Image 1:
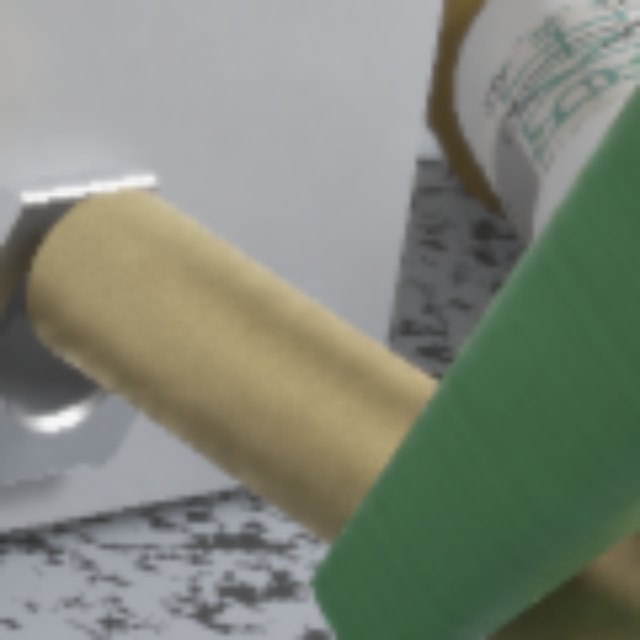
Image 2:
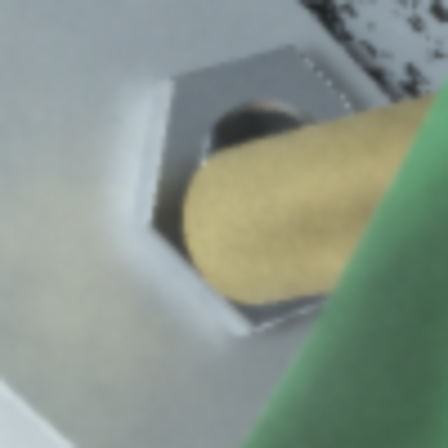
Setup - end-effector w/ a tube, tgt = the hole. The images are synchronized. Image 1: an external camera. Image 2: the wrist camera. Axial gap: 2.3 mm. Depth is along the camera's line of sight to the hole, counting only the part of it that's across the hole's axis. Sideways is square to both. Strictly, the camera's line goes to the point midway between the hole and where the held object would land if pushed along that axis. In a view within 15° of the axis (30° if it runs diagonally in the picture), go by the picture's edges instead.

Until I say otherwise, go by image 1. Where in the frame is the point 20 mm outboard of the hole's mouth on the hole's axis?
(249, 426)
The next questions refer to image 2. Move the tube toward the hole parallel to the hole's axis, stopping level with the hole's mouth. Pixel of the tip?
(237, 228)
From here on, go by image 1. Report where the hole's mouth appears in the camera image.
(69, 333)
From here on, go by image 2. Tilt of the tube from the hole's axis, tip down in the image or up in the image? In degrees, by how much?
up, 3°
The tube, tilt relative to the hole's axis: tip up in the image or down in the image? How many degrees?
up, 3°
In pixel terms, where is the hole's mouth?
(274, 184)
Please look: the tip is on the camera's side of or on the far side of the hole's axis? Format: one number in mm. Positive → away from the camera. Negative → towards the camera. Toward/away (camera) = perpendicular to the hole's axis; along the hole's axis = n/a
-5.2
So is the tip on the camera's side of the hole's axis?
yes
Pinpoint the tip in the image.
(250, 224)
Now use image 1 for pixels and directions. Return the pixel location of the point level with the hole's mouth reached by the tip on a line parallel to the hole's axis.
(82, 262)
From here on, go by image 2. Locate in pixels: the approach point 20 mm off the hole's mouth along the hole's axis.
(396, 145)
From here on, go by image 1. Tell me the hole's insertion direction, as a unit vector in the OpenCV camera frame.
[-0.54, -0.27, 0.80]
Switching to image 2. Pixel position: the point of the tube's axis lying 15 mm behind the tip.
(356, 201)
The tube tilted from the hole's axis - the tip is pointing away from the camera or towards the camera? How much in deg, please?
towards, 6°
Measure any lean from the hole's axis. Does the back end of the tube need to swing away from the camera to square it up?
No
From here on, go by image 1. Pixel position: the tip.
(102, 272)
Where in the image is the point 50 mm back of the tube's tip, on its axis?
(526, 563)
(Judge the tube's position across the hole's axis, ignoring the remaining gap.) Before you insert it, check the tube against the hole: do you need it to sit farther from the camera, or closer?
Farther
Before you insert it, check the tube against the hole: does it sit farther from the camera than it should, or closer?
Closer
